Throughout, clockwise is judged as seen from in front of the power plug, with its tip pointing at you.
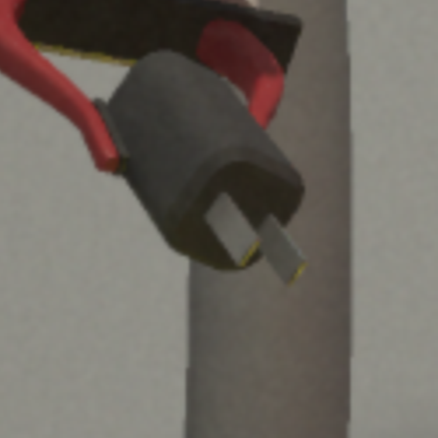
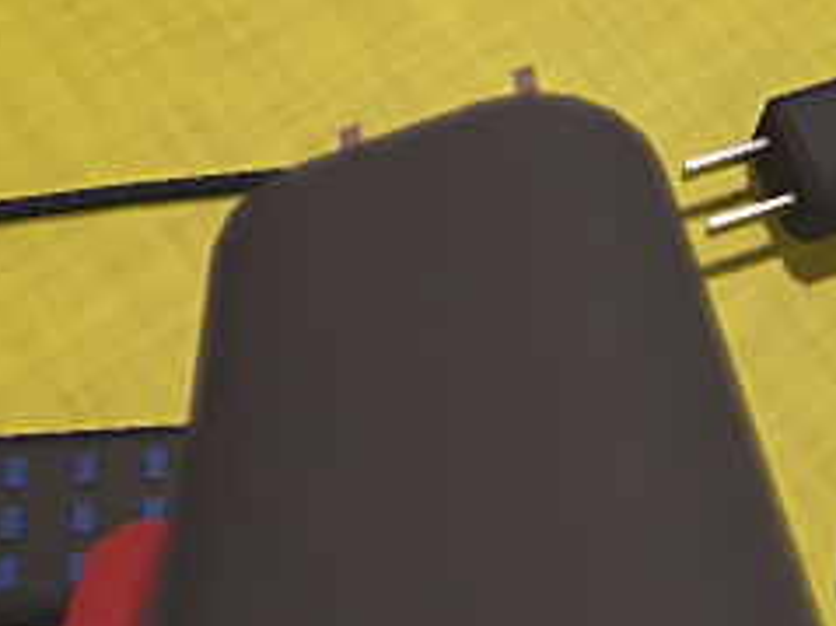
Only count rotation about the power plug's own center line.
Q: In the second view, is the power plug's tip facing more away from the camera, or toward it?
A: away
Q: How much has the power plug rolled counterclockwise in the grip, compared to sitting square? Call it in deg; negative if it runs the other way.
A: -18
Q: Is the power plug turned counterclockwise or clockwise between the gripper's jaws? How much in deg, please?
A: 18° clockwise
